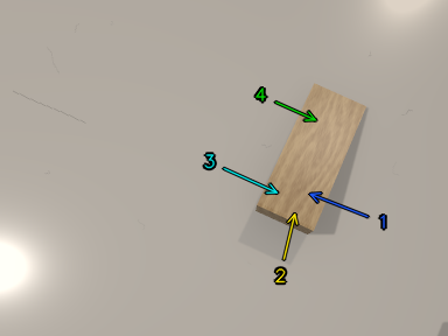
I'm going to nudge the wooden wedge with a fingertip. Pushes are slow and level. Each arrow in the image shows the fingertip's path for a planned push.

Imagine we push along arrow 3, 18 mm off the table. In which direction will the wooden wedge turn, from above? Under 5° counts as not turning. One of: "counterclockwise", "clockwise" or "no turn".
counterclockwise
